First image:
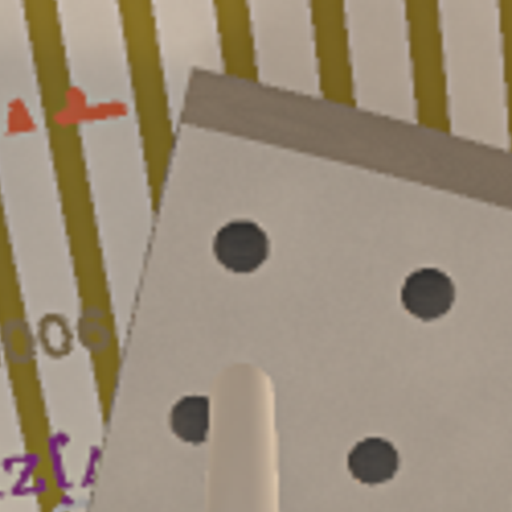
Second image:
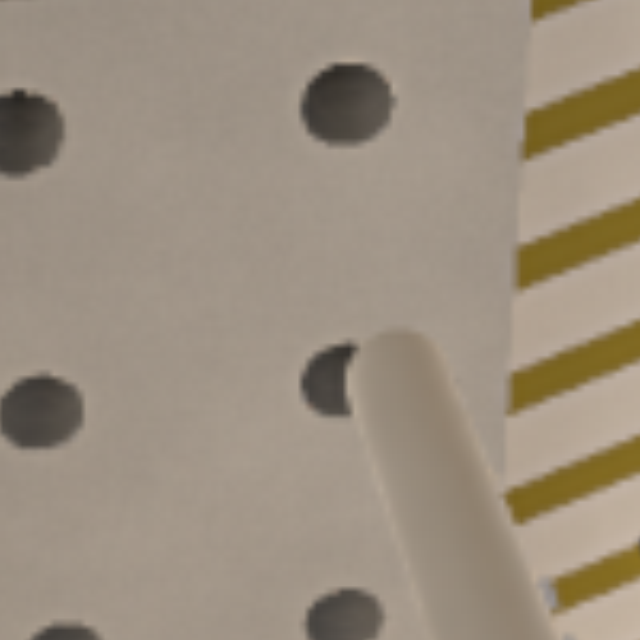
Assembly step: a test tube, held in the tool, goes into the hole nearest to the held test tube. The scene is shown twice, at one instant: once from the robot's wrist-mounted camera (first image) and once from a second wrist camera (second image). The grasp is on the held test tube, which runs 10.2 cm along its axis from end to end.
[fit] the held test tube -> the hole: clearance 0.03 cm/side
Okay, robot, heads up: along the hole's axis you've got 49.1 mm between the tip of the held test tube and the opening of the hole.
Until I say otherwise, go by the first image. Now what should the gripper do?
Shift the test tube 0.41 cm toward the viewer. Then guide it straight in.
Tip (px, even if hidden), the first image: (241, 389)
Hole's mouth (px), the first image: (241, 247)
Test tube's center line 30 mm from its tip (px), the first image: (241, 493)
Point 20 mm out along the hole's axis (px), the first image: (241, 287)
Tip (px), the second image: (394, 370)
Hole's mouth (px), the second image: (347, 105)
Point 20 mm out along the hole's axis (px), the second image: (382, 193)
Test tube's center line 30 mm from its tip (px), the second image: (475, 591)
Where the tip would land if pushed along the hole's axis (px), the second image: (306, 118)
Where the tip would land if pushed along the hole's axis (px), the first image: (241, 271)
